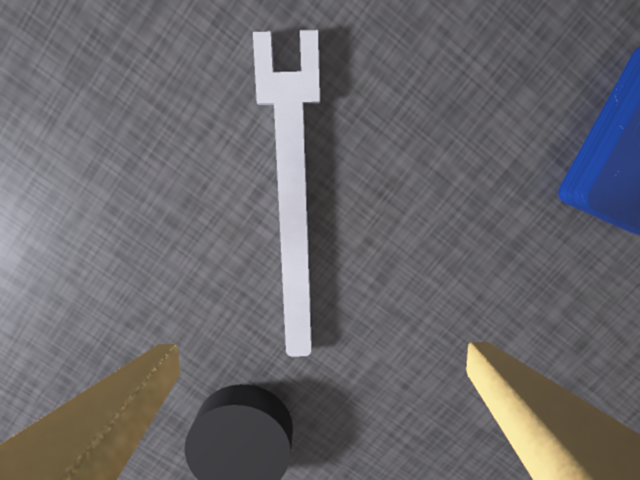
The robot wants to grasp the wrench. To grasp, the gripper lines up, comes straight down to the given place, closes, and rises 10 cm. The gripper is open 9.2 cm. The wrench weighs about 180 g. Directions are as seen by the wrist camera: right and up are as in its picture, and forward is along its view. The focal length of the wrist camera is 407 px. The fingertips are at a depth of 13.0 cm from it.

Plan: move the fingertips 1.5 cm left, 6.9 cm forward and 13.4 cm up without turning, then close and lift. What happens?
It's held firmly, and lifts cleanly.

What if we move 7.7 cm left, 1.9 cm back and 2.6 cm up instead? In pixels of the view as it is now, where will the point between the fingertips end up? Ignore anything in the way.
[40, 284]

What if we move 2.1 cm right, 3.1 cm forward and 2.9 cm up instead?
[376, 261]
